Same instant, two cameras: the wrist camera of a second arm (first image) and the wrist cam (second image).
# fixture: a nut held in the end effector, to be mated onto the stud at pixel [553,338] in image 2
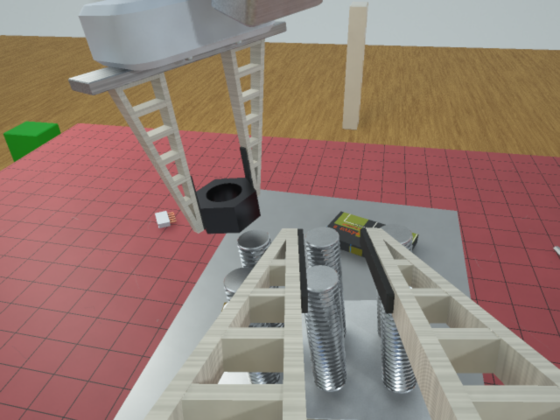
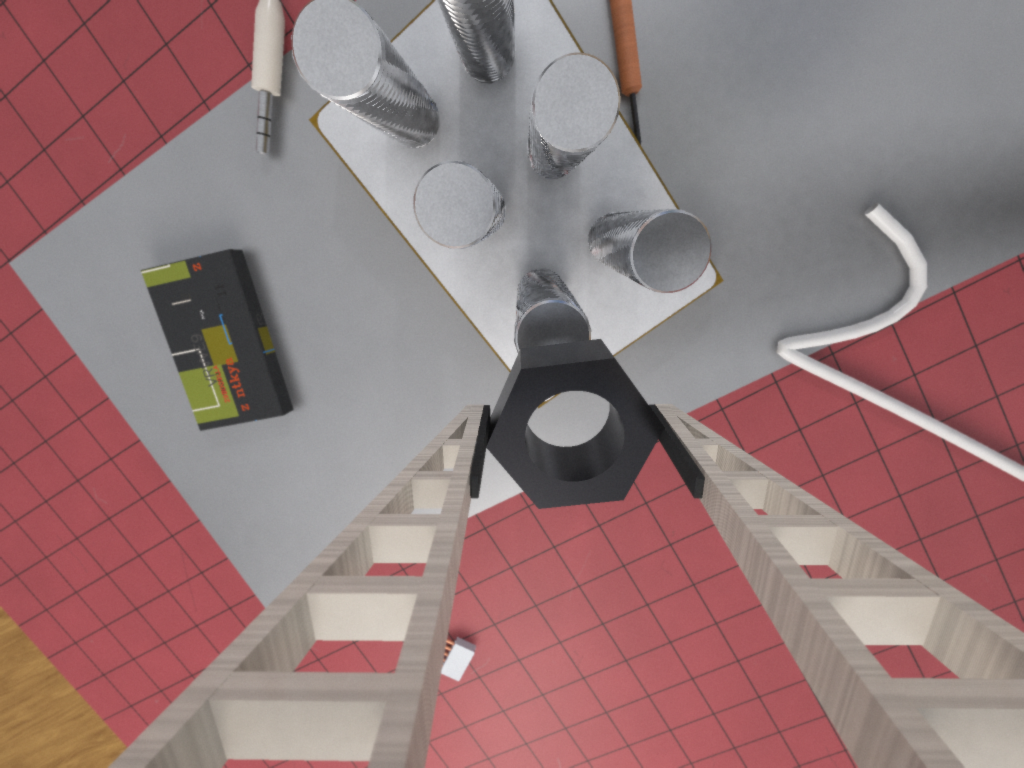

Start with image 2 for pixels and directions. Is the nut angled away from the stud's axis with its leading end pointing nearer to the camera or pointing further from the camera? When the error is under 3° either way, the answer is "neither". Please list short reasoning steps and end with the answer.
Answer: If it were straight, the nut would be seen about 22° from end-on
It's seen about 22° from end-on
Its rear end leans 22 - 22 = 0°
So: neither
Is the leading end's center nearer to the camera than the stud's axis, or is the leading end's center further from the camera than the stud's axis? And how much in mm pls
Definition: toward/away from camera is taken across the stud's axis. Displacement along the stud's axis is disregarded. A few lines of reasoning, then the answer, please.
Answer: Image 2: leading end at (566, 407), stud at (553, 338)
Image 1: leading end at (229, 217), stud at (253, 238)
Let g be the gap along the axis, d the offset away from image 2's camera, and s the offset to the right in image 2
s ≈ -1.1 mm
In image 2 it looks 20.4 mm out along the axis: 0.24 g + 0.97 d + 0.02 s = 20.4
In image 1 it looks 17.8 mm out along the axis: 0.82 g + 0.35 d - 0.45 s = 17.8
Solving: g = 13.5 mm, d = 17.7 mm
So: 17.7 mm further
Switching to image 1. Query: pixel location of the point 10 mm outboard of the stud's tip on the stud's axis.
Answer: (250, 226)
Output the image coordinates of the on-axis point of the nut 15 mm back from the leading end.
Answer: (225, 199)
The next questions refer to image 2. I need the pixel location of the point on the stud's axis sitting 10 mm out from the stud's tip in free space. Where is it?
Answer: (555, 346)
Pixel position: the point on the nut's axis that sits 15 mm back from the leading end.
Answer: (572, 428)
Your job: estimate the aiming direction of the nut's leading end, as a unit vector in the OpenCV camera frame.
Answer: [0.01, -0.31, 0.95]
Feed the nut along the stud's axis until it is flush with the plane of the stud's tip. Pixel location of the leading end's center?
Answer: (562, 392)
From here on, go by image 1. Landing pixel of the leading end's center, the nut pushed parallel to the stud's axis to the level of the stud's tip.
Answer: (233, 233)
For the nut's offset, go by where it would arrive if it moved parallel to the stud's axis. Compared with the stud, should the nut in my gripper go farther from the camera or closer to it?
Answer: It should go closer to the camera.
